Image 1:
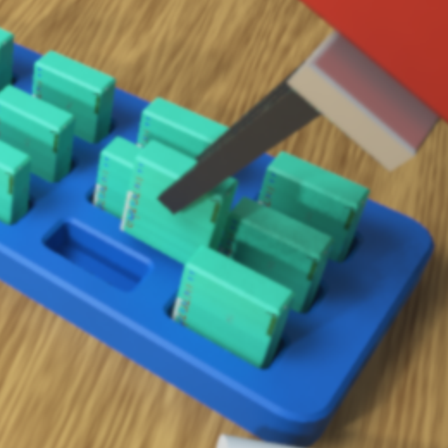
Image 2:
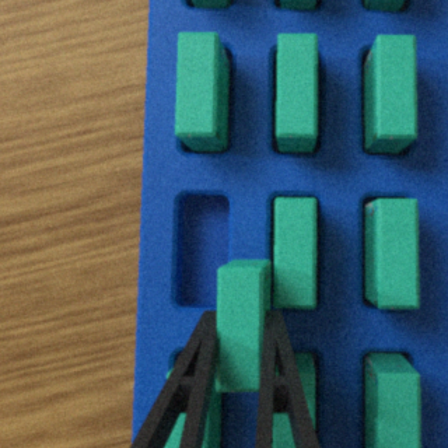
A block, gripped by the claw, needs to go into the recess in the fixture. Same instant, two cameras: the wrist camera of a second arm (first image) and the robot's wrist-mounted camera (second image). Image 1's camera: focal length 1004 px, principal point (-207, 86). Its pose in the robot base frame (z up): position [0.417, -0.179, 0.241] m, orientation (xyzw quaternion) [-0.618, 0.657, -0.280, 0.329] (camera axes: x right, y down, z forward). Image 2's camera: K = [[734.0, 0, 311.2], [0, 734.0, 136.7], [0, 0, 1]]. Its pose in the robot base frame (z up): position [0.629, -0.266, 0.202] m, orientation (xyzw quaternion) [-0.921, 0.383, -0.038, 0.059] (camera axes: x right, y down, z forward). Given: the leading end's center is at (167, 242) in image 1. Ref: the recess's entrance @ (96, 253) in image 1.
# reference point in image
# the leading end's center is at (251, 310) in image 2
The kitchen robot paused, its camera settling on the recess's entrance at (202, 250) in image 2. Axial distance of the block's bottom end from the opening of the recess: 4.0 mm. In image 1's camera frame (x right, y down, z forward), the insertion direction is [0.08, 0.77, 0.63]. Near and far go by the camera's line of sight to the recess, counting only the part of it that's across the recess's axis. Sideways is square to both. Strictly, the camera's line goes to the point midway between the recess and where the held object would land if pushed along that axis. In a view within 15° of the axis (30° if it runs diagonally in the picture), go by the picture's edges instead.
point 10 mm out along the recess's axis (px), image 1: (100, 229)
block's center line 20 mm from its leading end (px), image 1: (179, 194)
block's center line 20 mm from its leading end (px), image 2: (244, 322)
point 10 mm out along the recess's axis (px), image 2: (196, 251)
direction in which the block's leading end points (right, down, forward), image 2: [0.00, 0.11, 0.99]
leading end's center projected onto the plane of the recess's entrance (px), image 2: (252, 309)
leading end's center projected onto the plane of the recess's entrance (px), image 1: (165, 251)
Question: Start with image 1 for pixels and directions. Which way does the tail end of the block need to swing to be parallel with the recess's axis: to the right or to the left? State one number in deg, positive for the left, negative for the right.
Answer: 1
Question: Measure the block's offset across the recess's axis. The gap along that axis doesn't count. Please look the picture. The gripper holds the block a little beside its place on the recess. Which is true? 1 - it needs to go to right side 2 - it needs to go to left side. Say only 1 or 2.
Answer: 2
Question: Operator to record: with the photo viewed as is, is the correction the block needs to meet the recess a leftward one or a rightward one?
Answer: Leftward
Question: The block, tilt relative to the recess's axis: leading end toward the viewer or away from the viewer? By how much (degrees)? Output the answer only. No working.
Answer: away, 2°
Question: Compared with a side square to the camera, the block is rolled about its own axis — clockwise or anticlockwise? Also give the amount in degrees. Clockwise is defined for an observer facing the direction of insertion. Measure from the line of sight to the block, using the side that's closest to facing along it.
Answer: clockwise, 19°
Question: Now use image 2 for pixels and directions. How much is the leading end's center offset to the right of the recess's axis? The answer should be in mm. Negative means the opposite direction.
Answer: 12.8
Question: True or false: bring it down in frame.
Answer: False
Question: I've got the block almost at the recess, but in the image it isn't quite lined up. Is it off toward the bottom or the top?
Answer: bottom
